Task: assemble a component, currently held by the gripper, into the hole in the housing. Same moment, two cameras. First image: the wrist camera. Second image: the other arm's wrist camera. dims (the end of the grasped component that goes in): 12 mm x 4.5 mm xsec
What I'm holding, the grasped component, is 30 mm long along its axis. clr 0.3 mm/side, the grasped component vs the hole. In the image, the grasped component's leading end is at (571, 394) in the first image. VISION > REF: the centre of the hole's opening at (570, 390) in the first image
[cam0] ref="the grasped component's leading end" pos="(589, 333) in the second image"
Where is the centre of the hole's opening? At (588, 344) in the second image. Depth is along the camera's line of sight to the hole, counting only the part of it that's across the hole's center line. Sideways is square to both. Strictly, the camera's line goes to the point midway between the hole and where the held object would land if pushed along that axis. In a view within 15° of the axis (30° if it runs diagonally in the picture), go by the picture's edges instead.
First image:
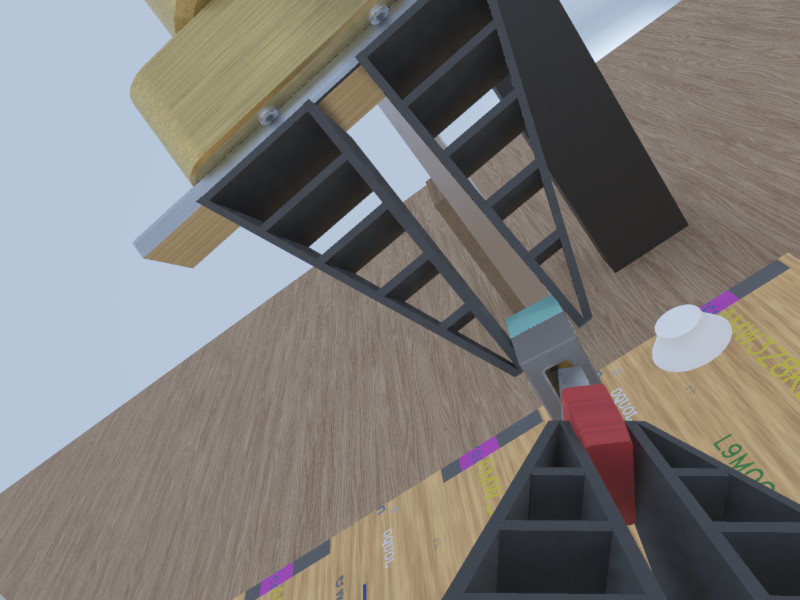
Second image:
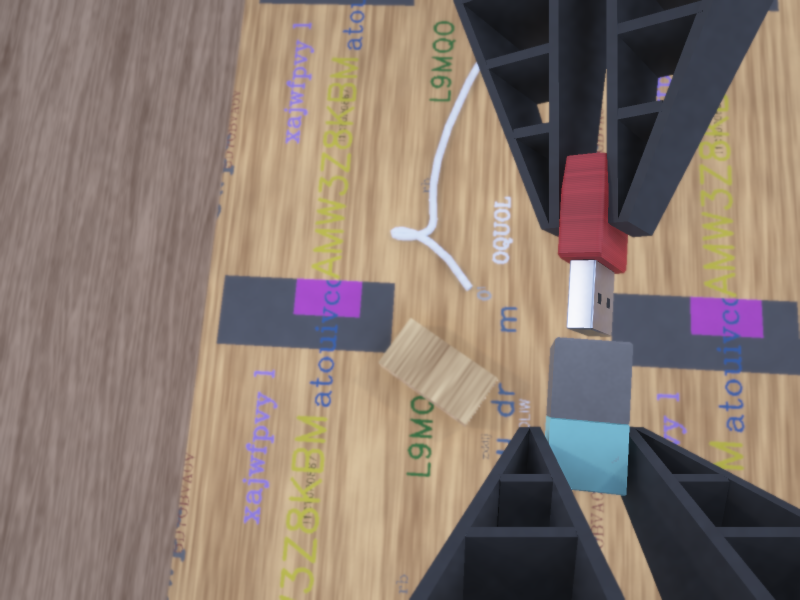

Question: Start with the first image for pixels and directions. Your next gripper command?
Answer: Roll the component 22 degrees counterclockwise, as seen from its rear end. Then guide it straight in.
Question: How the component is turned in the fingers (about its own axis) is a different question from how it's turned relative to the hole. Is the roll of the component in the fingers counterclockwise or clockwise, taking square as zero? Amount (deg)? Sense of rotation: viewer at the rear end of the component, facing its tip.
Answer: 8 degrees counterclockwise
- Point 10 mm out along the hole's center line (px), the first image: (581, 415)
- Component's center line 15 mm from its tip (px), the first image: (589, 435)
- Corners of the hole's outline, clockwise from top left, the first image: (543, 370), (567, 358), (595, 408), (572, 420)
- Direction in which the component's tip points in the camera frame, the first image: [0.02, -0.35, 0.94]
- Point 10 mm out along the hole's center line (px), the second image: (591, 287)
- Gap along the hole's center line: 1.9 mm
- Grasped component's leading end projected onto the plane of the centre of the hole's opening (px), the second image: (588, 344)
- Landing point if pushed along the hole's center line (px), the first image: (569, 389)
